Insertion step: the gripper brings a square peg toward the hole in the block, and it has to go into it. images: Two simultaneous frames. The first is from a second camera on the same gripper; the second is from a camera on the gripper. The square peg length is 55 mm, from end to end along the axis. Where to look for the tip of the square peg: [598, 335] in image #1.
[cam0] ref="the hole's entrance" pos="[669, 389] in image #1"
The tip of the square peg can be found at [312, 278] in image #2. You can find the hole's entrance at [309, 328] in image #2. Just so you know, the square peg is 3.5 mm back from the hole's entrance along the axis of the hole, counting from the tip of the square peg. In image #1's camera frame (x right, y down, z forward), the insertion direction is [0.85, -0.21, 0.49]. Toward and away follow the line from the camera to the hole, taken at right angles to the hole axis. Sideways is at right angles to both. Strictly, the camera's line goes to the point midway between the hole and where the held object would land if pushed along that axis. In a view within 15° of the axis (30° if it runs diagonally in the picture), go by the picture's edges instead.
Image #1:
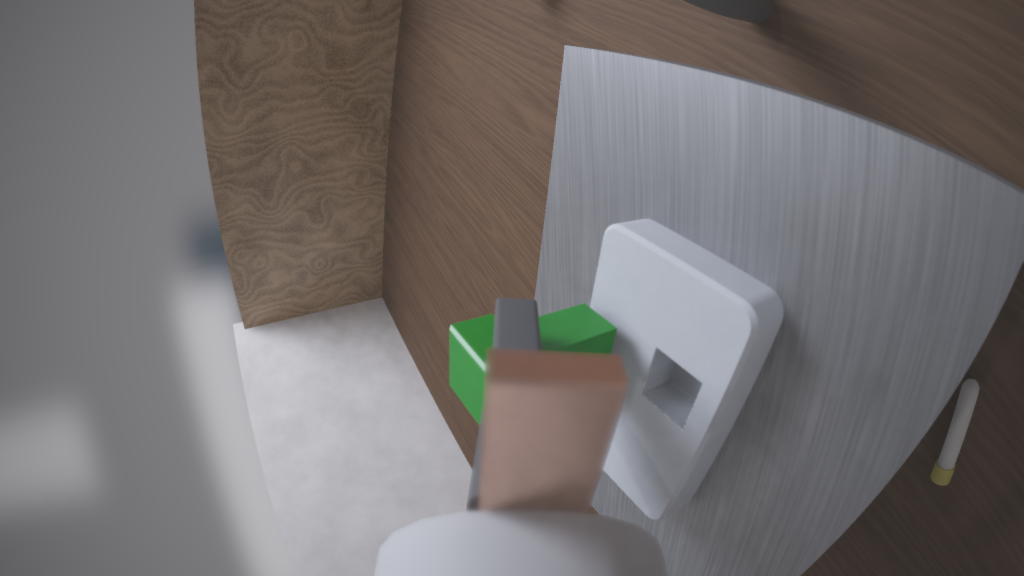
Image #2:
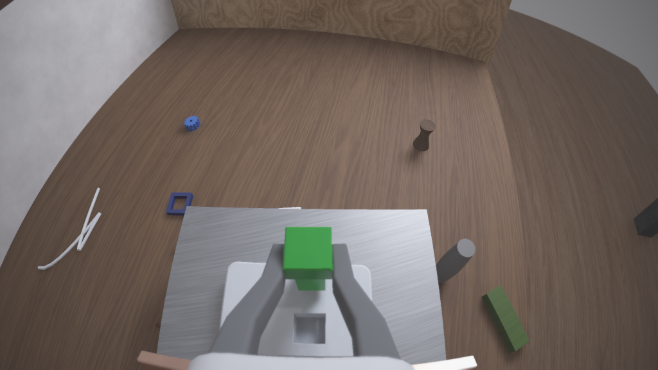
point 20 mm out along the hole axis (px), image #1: [628, 410]
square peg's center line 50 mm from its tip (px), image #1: [480, 375]
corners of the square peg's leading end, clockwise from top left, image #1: [588, 306], [616, 328], [608, 364], [581, 341]
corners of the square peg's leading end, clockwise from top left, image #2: [300, 267], [323, 267], [323, 289], [300, 289]
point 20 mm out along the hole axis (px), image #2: [307, 323]
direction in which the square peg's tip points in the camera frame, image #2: [-0.01, 0.57, 0.82]
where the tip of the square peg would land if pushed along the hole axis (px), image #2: [312, 279]
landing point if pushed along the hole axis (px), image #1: [605, 332]
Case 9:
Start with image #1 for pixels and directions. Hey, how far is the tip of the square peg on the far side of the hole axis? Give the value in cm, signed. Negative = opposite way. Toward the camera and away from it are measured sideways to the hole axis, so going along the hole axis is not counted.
2.1
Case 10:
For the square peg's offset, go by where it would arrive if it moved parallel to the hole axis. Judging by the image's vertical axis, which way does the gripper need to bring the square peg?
Down
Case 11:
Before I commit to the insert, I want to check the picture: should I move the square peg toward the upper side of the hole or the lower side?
Move it toward the lower side in the picture.
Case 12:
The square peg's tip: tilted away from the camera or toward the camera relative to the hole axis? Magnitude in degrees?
0°
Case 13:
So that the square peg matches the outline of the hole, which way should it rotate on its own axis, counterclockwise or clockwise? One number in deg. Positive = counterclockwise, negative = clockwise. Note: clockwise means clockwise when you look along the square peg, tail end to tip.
-1
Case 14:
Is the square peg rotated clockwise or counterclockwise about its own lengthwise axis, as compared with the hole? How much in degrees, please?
counterclockwise, 1°
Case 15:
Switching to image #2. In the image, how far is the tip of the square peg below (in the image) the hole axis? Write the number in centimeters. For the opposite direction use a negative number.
-3.5
